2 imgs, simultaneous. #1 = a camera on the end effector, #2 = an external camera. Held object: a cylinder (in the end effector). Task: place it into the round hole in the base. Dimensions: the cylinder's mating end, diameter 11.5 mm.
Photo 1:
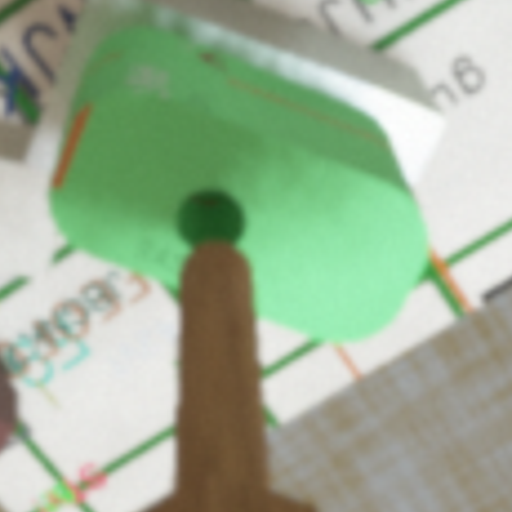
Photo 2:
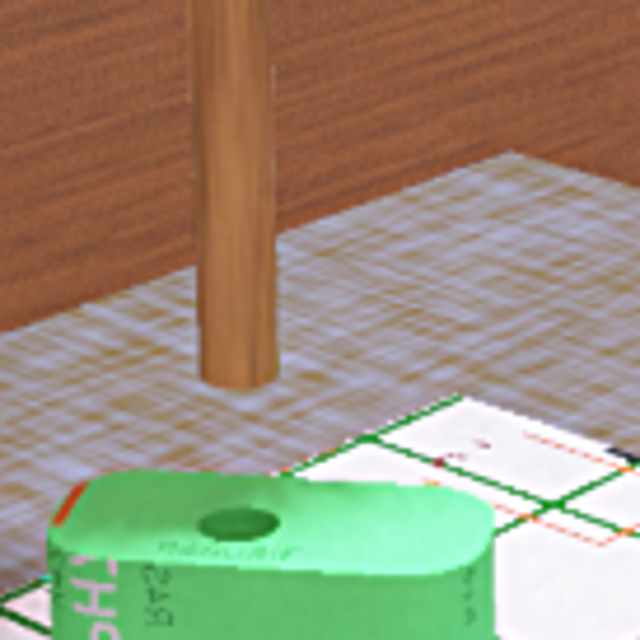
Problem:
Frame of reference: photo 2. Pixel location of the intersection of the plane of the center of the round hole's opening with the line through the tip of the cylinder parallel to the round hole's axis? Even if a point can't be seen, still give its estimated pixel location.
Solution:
(243, 524)

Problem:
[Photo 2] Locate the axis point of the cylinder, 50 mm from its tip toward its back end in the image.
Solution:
(229, 38)

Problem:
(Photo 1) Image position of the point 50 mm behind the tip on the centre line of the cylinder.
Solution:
(220, 434)

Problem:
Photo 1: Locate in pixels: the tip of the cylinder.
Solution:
(216, 276)

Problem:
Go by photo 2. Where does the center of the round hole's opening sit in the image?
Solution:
(238, 525)

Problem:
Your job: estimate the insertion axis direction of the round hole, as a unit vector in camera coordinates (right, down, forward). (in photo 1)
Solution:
[0.03, -0.55, 0.83]

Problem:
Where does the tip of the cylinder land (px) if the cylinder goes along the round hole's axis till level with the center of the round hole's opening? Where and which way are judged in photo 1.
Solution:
(214, 222)

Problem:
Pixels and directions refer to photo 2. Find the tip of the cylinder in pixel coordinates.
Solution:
(239, 374)

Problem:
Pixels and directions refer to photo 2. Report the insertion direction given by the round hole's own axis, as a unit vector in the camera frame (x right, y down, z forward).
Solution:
[0.00, 0.96, 0.27]

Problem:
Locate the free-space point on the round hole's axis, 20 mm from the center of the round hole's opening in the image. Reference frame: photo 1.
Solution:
(211, 267)

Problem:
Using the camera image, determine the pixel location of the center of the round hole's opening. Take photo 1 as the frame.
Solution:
(210, 222)
